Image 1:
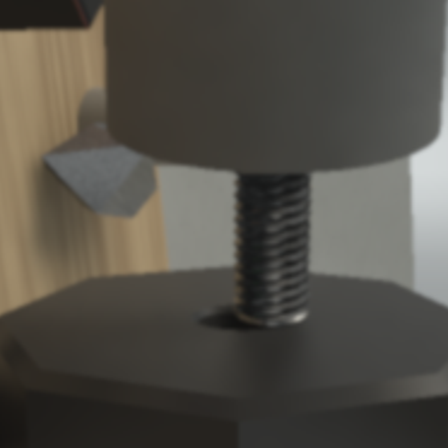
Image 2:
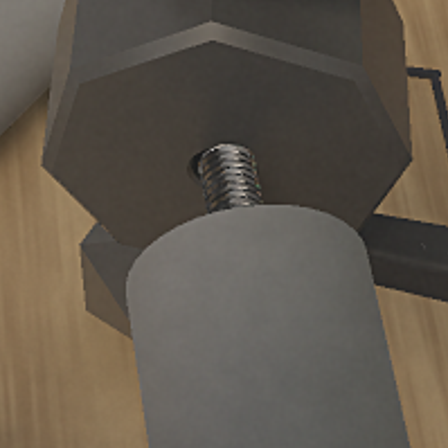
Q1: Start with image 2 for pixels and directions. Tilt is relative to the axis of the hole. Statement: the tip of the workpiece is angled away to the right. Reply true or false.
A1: false
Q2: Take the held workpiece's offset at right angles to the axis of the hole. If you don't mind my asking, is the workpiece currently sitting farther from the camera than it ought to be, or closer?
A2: closer
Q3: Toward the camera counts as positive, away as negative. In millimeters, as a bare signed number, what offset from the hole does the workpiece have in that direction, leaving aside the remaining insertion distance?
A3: 3.3
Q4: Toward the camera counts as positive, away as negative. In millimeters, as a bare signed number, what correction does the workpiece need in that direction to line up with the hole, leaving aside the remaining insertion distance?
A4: -3.3
